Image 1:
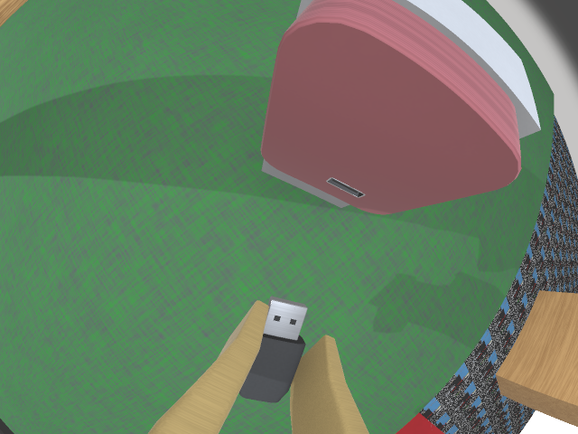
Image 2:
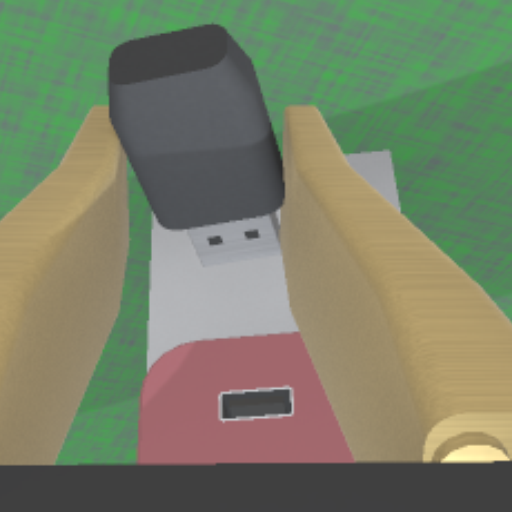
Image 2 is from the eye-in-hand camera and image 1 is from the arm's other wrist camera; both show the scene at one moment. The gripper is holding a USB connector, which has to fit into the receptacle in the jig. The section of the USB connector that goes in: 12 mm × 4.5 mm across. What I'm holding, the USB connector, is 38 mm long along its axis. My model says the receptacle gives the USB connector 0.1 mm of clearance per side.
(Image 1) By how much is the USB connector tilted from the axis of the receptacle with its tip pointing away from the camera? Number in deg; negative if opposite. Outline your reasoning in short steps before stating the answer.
Tip at (289, 301)
30 mm back along its center line: (264, 377)
If it were straight, that would be at (255, 376)
The difference has a component of 2.6 px farther from the camera
At about 1.31 px/mm, that's 2.6 / 1.31 = 2.0 mm
Its tail end leans asin(2.0 / 30) = 4° that way, so its tip points closer to the camera
Answer: -4
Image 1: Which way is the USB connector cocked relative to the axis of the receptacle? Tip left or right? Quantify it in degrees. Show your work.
Tip at (289, 301)
30 mm back along its center line: (264, 377)
If it were straight, that would be at (255, 376)
The difference has a component of 9.1 px right
At about 2.89 px/mm, that's 9.1 / 2.89 = 3.1 mm
Its tail end leans asin(3.1 / 30) = 6° that way, so its tip points left
Answer: Left, 6°
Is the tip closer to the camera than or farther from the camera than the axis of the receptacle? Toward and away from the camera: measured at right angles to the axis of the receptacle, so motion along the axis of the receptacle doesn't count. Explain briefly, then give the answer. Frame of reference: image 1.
Image 1: tip at (289, 301), receptacle at (345, 187)
Image 2: tip at (242, 249), receptacle at (256, 403)
Let g be the gap along the axis, d the offset away from image 1's camera, and s the offset to the right in image 1
s ≈ -3.3 mm
In image 1 it looks 39.3 mm out along the axis: 0.93 g + 0.36 d + 0.01 s = 39.3
In image 2 it looks 21.7 mm out along the axis: 0.47 g + 0.88 d - 0.1 s = 21.7
Solving: g = 41.5 mm, d = 2.1 mm
Answer: Farther
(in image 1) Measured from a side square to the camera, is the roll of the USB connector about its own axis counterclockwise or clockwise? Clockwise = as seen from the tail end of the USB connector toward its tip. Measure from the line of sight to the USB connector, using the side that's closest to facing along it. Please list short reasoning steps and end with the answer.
Across its tip, its midline runs from (271, 297) to (306, 305)
Square to the camera, that would run from (271, 296) to (307, 307)
So it's rolled about 14° clockwise
Answer: Clockwise
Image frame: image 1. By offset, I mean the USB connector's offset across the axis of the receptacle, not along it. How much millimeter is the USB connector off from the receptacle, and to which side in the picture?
3.3 mm to the left
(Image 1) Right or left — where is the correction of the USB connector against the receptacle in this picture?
Right
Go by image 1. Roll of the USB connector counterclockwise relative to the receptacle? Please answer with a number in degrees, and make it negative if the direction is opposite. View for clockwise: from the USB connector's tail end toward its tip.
0
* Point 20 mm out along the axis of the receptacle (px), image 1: (324, 244)
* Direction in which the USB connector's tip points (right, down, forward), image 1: [0.28, -0.95, 0.11]
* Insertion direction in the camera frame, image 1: [0.39, -0.91, 0.16]
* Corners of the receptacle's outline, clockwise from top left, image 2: (221, 394), (290, 388), (291, 413), (221, 419)
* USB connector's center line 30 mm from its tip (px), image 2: (186, 103)
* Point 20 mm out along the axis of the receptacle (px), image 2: (243, 345)
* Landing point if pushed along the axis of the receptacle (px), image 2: (269, 385)
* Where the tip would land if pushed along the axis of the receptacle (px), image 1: (335, 186)
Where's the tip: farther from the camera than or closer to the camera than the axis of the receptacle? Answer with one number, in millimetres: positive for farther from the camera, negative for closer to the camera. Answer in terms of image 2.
2.9
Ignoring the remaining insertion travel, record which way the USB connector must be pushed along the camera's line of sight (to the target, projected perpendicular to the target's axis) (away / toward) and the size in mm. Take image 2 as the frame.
Toward, 2.9 mm
